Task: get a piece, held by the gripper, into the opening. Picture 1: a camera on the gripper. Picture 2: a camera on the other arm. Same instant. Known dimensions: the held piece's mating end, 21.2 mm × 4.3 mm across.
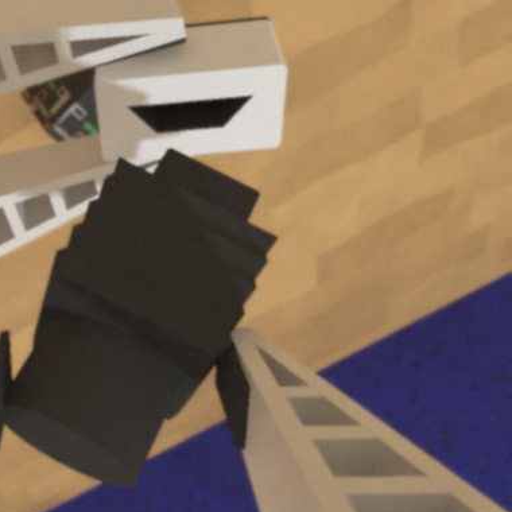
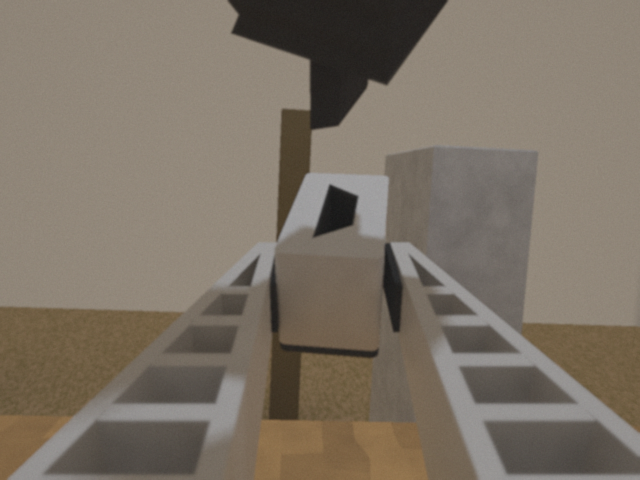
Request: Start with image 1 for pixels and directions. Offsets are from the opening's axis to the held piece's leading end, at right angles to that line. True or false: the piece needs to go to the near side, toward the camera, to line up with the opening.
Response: True
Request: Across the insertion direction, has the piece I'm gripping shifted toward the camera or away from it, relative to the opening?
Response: It has shifted away from the camera.
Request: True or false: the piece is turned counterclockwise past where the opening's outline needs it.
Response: False
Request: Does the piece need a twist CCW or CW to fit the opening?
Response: It needs a 20° twist CCW.
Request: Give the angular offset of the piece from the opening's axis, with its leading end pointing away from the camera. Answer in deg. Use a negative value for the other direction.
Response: -1
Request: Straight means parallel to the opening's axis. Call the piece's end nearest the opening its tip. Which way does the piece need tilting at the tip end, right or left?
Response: Left
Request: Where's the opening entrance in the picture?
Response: (190, 115)
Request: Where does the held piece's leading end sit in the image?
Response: (211, 175)
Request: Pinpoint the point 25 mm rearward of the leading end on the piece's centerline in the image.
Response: (166, 258)
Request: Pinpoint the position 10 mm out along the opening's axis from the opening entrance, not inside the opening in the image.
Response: (193, 140)
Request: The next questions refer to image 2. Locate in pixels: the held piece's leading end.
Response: (344, 103)
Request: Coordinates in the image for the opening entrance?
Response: (338, 208)
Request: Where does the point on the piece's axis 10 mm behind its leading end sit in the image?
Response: (346, 62)
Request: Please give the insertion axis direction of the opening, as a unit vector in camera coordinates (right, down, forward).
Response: [0.01, 0.88, 0.47]
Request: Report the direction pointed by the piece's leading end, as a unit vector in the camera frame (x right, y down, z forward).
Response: [-0.01, 0.59, 0.81]
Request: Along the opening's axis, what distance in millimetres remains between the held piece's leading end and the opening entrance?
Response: 22.6 mm
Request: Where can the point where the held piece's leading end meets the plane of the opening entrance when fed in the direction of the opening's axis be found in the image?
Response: (343, 204)
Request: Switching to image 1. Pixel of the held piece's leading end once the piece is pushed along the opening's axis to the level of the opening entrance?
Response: (202, 117)
